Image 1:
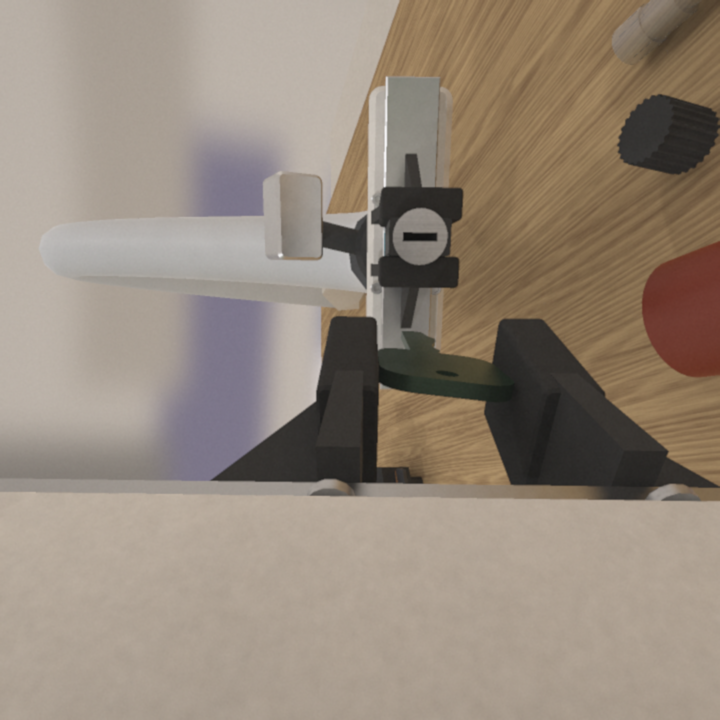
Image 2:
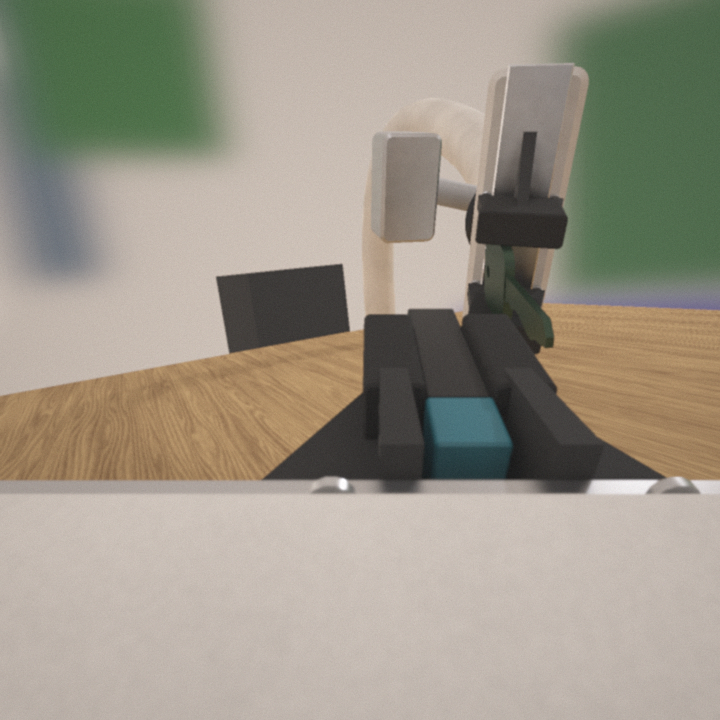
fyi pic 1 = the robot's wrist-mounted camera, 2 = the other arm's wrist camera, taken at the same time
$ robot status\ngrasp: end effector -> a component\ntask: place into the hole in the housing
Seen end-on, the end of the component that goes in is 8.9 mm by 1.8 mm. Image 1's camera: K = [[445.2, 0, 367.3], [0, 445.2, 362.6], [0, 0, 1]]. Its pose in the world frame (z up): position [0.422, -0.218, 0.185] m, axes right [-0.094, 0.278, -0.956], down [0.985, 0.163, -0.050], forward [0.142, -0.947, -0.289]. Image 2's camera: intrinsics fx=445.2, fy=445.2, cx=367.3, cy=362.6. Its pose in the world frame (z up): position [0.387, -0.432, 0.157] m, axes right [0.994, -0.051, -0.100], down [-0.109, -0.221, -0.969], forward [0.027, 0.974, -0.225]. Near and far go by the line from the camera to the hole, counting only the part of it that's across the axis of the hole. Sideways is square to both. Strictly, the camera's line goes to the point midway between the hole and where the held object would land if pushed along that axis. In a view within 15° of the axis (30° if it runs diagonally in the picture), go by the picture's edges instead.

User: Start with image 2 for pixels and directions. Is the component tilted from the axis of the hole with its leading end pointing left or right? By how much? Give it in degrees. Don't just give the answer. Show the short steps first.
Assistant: Leading end at [549, 342]
50 mm back along its center line: [493, 272]
If it were straight, that would be at [493, 272]
The difference has a component of 0.0 px left
At about 3.3 px/mm, that's 0.0 / 3.3 = 0.0 mm
Its back end leans asin(0.0 / 50) = 0° that way
Final answer: 0°
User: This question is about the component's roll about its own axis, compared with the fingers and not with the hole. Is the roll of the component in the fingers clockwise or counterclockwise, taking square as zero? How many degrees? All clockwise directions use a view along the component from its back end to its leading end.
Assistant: clockwise, 6°
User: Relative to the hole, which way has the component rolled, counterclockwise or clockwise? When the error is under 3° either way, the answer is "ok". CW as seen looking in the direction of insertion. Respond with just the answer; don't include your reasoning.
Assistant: clockwise
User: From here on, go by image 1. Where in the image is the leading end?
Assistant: [415, 334]
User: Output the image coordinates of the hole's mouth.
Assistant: [420, 236]
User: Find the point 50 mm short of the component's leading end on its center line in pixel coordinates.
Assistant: [444, 378]
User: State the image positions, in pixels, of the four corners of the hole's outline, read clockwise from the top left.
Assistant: [402, 232], [437, 232], [437, 241], [402, 241]
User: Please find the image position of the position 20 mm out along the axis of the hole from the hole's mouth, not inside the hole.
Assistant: [429, 231]
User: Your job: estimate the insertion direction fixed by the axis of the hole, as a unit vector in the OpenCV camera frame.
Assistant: [0.00, -0.22, 0.98]
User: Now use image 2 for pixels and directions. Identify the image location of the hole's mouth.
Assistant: [428, 344]
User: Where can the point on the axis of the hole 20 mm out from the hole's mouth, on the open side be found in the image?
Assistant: [419, 309]
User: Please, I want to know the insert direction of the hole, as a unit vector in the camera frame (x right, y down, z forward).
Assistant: [0.00, 0.49, -0.87]
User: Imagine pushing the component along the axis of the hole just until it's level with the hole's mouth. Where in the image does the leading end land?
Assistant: [550, 343]
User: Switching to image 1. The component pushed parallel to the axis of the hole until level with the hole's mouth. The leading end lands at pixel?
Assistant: [415, 334]
